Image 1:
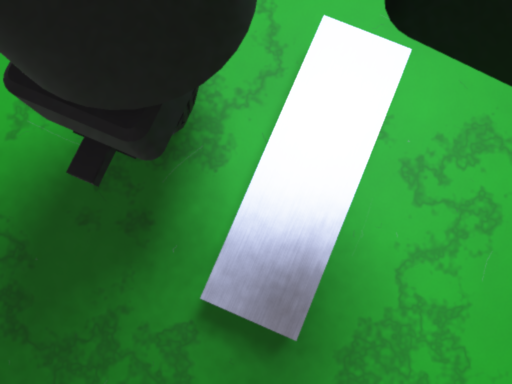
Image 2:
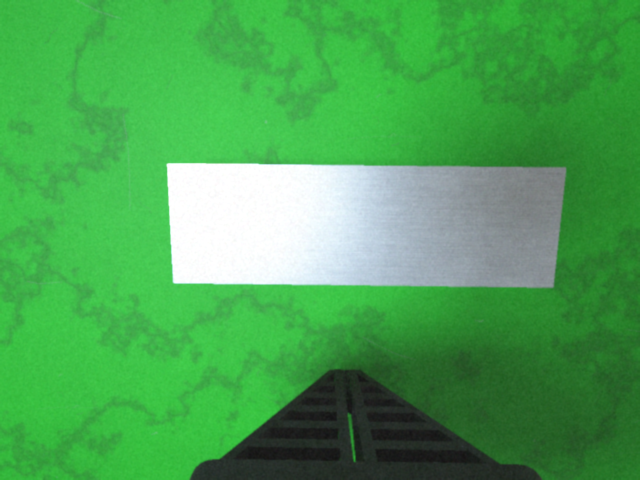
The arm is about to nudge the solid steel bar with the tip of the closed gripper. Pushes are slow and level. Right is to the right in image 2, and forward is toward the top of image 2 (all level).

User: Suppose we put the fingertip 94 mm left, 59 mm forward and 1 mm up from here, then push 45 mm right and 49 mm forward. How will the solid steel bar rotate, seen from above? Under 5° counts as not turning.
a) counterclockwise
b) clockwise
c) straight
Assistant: b
